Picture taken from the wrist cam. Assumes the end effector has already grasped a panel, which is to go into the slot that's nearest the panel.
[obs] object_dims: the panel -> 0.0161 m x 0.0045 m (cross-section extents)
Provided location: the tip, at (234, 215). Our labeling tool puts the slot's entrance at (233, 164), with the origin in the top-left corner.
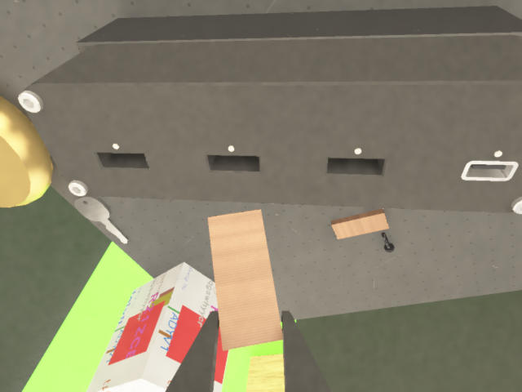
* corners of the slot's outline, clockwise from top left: (206, 156), (258, 157), (259, 172), (209, 171)
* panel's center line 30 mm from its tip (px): (249, 317)
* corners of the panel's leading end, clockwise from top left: (207, 217), (260, 208), (260, 213), (209, 221)
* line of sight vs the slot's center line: 38 deg
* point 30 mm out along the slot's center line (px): (214, 226)
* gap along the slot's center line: 21.6 mm
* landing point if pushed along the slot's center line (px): (245, 172)
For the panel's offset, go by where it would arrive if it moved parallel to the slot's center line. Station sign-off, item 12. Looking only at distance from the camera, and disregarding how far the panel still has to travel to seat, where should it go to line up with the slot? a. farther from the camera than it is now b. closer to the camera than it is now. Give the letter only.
b
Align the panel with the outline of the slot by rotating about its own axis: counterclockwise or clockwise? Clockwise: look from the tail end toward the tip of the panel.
counterclockwise
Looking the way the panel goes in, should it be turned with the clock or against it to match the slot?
Against it
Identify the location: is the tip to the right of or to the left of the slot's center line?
right
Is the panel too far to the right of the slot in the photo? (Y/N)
Y
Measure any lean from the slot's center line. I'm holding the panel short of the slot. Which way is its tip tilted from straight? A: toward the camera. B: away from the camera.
A
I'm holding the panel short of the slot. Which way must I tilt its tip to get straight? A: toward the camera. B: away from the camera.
B
